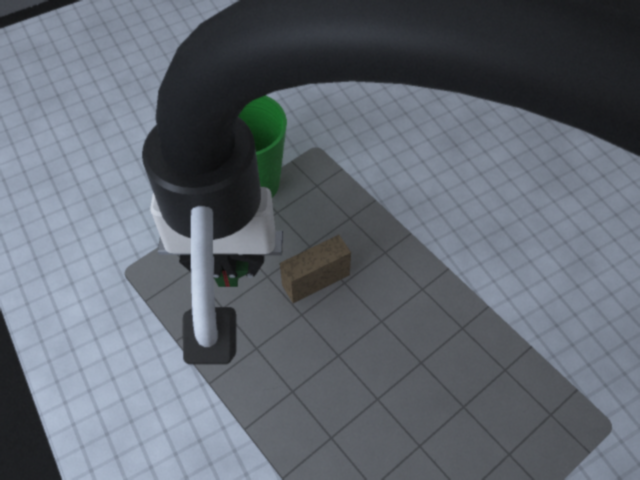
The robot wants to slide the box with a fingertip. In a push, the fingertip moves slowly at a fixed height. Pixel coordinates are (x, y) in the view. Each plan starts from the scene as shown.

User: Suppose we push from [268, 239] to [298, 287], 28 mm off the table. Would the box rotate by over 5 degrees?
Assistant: Yes

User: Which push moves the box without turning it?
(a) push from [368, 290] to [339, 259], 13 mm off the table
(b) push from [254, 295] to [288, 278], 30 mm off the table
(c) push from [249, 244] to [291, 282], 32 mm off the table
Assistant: (b)

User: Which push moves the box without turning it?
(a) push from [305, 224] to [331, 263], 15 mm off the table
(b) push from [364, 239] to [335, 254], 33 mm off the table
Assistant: (b)
